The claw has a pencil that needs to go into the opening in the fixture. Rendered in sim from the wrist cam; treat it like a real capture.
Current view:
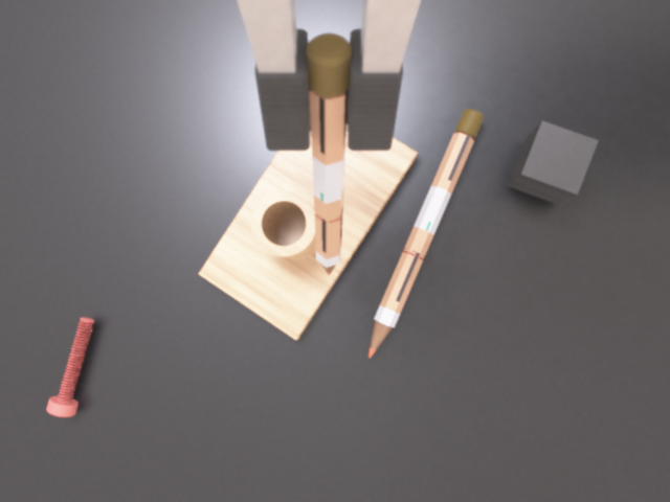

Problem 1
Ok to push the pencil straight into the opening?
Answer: Not yet. Swing the pencil's tail end 5.4° to the left and 23.1° toward the bottom of the picture, pivoting on its leading end. Shift the pencil 17 mm to the left and 19 mm toward the top of the picture. Then guide it straight in.
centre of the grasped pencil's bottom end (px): [328, 274]
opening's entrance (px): [283, 223]
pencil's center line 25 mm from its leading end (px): [328, 241]
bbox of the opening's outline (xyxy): [261, 200, 306, 246]
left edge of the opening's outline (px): [261, 223]
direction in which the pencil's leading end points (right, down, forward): [0.00, 0.45, 0.89]
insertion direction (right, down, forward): [0.10, 0.06, 0.99]
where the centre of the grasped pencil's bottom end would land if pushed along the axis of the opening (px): [330, 274]
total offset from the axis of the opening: 25 mm
